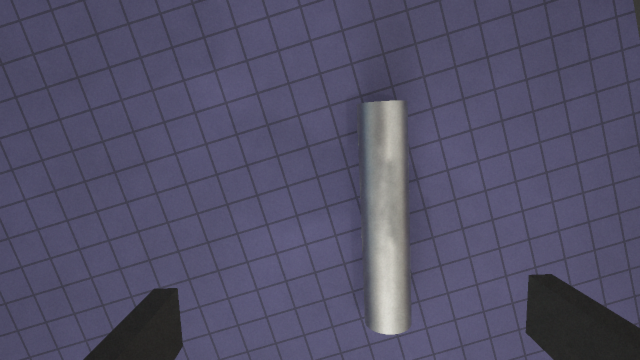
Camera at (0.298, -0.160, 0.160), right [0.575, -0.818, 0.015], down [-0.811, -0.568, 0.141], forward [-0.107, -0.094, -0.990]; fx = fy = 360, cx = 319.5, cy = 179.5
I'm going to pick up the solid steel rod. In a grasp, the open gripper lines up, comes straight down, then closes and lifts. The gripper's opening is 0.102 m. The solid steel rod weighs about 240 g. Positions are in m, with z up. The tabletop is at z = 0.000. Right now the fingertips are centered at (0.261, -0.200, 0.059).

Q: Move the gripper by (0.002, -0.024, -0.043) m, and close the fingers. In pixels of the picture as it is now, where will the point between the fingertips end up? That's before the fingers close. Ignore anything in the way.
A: (392, 284)

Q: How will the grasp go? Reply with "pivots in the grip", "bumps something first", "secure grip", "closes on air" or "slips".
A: slips

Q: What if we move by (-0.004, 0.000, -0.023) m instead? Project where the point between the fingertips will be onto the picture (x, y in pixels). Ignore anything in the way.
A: (340, 286)

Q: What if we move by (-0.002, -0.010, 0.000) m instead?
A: (377, 333)
